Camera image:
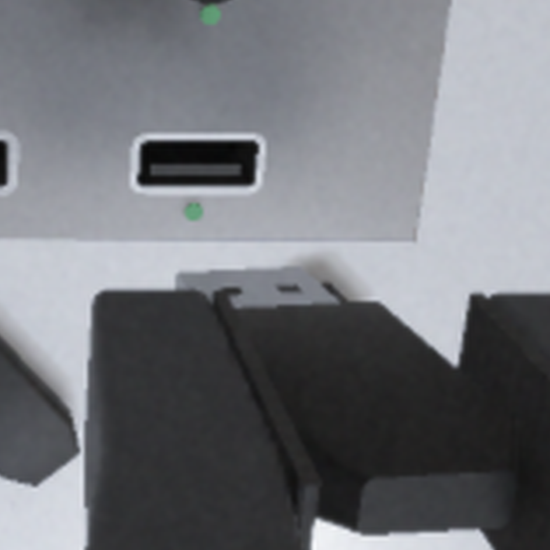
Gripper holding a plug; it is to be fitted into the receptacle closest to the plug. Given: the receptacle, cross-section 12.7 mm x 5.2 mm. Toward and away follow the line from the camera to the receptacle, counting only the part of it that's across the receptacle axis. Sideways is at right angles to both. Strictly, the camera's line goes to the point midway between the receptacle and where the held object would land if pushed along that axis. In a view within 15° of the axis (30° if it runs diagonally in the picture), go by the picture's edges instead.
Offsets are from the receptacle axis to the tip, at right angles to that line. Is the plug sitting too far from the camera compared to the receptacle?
Yes
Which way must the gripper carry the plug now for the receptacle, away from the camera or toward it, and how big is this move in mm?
Toward the camera, 4.4 mm.
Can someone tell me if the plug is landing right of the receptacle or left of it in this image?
It's landing left of it.
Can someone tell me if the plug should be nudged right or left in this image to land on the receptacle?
It should be nudged right.
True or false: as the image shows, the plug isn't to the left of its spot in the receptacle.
False
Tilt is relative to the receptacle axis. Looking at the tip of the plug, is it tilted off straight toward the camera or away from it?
Toward
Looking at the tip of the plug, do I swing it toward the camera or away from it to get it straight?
Away
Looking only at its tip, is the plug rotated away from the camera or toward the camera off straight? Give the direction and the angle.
Toward the camera, 5°
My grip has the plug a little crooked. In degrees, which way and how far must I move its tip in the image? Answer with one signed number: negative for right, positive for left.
-7°
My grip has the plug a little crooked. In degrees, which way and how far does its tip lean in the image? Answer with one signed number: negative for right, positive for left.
7°
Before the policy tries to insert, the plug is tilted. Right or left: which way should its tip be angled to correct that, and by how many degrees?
Right, 7 degrees
